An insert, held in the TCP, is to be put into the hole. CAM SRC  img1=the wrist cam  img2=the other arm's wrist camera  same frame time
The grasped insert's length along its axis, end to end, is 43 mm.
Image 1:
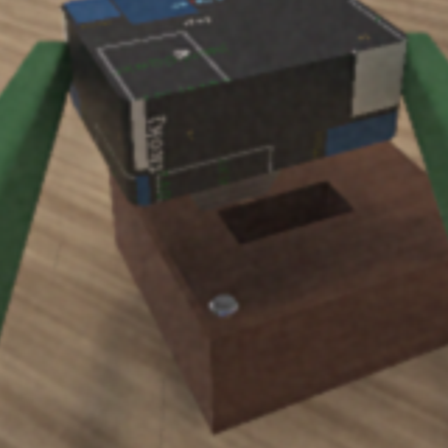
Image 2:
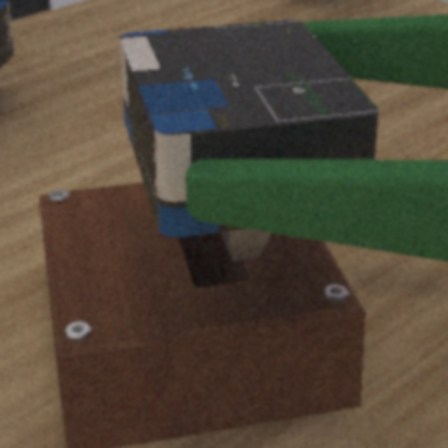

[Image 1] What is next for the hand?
Shift the insert 13.2 mm right and 10.3 mm away from the camera. Then slide it straight in.

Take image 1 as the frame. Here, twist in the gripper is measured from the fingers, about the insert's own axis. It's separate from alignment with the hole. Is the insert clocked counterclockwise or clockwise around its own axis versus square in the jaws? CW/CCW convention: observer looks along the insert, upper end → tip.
counterclockwise

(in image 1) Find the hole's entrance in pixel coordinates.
(285, 210)

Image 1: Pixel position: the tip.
(229, 195)

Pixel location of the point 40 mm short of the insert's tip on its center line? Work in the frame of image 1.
(228, 35)

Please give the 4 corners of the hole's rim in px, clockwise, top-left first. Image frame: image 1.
(215, 211), (327, 180), (355, 210), (239, 245)

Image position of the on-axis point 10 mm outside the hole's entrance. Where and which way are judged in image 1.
(286, 176)

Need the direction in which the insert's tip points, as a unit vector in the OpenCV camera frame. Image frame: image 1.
[-0.01, 0.87, 0.50]

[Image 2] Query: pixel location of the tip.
(237, 241)

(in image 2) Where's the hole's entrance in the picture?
(210, 250)

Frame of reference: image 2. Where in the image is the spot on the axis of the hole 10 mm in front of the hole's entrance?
(209, 216)

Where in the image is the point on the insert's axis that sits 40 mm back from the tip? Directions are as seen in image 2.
(238, 84)

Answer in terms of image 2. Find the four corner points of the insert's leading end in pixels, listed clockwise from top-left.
(218, 226), (242, 223), (258, 257), (233, 261)

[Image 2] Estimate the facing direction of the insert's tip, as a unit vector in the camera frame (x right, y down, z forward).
[0.01, 0.90, 0.44]

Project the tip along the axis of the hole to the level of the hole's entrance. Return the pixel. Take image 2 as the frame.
(238, 284)

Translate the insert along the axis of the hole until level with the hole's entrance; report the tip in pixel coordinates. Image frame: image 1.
(229, 237)
